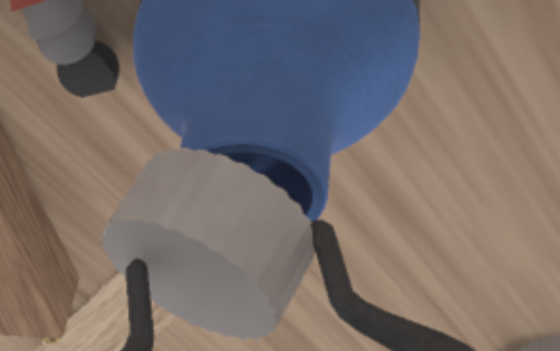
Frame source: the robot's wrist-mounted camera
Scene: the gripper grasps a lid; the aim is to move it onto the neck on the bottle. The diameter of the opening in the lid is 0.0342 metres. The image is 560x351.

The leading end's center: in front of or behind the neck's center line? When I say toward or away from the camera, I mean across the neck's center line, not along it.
in front

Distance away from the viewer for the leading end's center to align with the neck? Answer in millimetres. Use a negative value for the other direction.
2.0

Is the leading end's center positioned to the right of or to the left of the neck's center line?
left

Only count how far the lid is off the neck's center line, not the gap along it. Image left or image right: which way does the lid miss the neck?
Image left

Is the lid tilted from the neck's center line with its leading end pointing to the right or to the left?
right

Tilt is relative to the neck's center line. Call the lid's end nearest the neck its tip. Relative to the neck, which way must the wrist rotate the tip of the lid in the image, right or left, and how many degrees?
Left, 19 degrees

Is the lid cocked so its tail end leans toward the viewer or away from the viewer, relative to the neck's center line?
away

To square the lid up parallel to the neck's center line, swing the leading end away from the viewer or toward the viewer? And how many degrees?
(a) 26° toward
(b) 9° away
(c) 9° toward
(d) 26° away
b

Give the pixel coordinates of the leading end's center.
[227, 212]

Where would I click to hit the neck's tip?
[247, 195]

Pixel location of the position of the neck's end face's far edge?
[240, 239]

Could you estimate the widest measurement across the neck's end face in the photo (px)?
149 px

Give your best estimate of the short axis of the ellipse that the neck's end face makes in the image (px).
95 px

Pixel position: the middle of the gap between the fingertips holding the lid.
[225, 245]

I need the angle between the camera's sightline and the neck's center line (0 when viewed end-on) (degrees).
50°

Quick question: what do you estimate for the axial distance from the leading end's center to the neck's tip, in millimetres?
7.0 mm

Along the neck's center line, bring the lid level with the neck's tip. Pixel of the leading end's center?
[231, 186]

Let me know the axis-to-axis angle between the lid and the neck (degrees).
21°

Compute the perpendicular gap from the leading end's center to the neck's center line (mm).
4.2 mm
